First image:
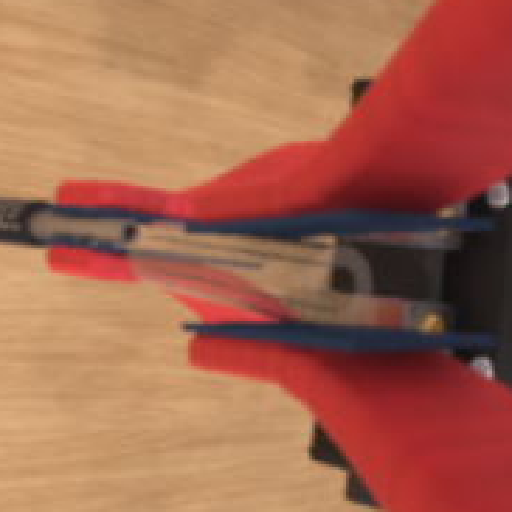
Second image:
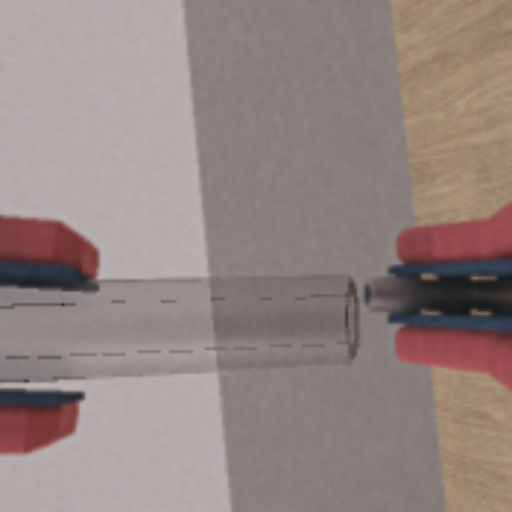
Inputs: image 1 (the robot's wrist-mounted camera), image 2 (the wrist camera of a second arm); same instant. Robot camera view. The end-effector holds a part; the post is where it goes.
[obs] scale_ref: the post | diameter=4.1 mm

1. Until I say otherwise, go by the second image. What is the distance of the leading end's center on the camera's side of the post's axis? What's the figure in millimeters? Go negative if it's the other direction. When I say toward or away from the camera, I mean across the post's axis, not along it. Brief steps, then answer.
The second image: leading end at (352, 319), post at (367, 294)
The first image: leading end at (157, 253), post at (129, 232)
Let g be the gap along the axis, d the offset away from the second image's camera, and s the offset downward in the second image
s ≈ 2.4 mm
In the second image it looks 1.4 mm out along the axis: 0.94 g + 0.35 d = 1.4
In the first image it looks 3.8 mm out along the axis: 0.57 g - 0.82 d - 0.02 s = 3.8
Solving: g = 2.6 mm, d = -2.9 mm
Final answer: 2.9

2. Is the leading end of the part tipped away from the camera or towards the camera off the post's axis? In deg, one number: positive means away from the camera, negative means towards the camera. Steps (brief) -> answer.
If it were straight, the part would be seen about 70° from end-on
It's seen about 81° from end-on
Its back end leans 81 - 70 = 11° away from the camera, so its leading end points towards the camera
Final answer: -11

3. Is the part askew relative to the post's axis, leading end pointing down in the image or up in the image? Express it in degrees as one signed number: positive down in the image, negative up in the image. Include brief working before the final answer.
Leading end at (352, 319)
20 mm back along its center line: (125, 327)
If it were straight, that would be at (127, 320)
The difference has a component of 7.9 px down in the image
At about 11.81 px/mm, that's 7.9 / 11.81 = 0.7 mm
Its back end leans asin(0.7 / 20) = 2° that way, so its leading end points up in the image
Final answer: -2

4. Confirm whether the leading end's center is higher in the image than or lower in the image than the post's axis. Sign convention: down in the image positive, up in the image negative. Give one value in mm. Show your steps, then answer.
Leading end at (352, 319), post at (367, 294)
Gap along the axis ≈ 2.5 mm
Pushed straight on, it lands at (377, 319)
Its miss has a component of 25.0 px down in the image
Scale that way ≈ 10.46 px/mm
Offset = 25.0 / 10.46 = 2.4 mm
Final answer: 2.4
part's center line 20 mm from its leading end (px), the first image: (234, 268)
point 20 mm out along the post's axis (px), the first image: (229, 241)
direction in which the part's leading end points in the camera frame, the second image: [0.95, 0.01, 0.30]
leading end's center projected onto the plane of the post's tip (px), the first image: (145, 252)

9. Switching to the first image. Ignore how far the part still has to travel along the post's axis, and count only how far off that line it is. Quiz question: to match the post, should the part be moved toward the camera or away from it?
Toward it

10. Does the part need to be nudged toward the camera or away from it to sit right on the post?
Toward it
